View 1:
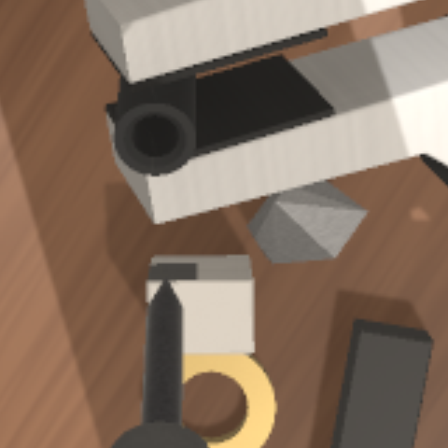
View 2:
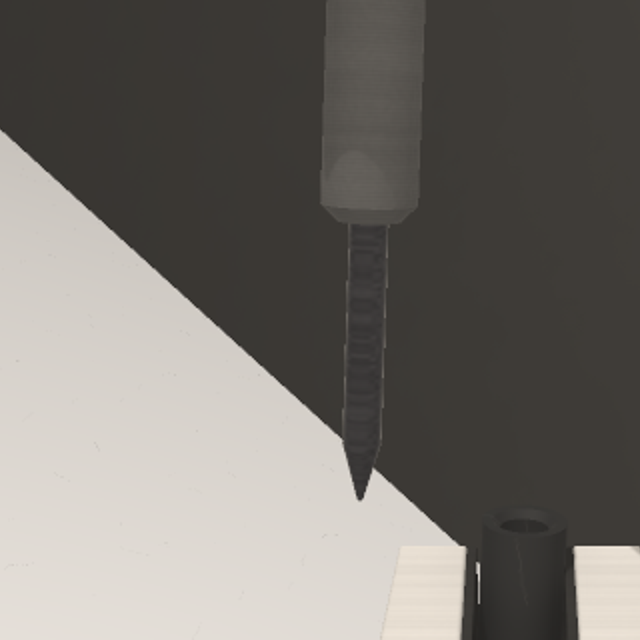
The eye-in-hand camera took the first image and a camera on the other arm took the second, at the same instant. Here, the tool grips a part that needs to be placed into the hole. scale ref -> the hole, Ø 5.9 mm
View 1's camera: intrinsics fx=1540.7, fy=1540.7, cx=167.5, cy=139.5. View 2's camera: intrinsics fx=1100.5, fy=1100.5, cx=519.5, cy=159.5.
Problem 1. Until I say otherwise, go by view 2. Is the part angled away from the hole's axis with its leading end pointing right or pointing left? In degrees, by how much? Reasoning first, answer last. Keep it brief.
Leading end at (360, 499)
50 mm back along its center line: (373, 86)
If it were straight, that would be at (375, 86)
The difference has a component of 1.9 px left
At about 8.47 px/mm, that's 1.9 / 8.47 = 0.2 mm
Its back end leans asin(0.2 / 50) = 0° that way
Answer: 0°
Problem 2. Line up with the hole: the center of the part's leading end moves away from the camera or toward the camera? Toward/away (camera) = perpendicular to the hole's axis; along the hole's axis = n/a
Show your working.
View 2: leading end at (360, 499), hole at (524, 520)
View 1: leading end at (166, 280), hole at (155, 139)
Let g be the gap along the axis, d the offset away from view 2's camera, and s the offset to the right in view 2
s ≈ -19.9 mm
In view 2 it looks 1.4 mm out along the axis: 0.93 g + 0.36 d + 0.03 s = 1.4
In view 1 it looks 2.4 mm across the axis (right is positive): -0.97 d - 0.24 s = 2.4
Solving: g = 1.2 mm, d = 2.4 mm
Answer: toward
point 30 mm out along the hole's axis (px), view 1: (148, 272)
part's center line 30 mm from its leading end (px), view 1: (161, 429)
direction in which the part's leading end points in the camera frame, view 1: [0.02, -0.47, 0.88]
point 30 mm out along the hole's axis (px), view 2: (536, 272)
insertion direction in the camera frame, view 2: [-0.04, 1.00, 0.05]
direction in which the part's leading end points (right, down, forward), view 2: [-0.04, 1.00, 0.05]
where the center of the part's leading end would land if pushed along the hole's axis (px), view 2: (359, 508)
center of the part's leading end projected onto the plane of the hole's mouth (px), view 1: (166, 276)
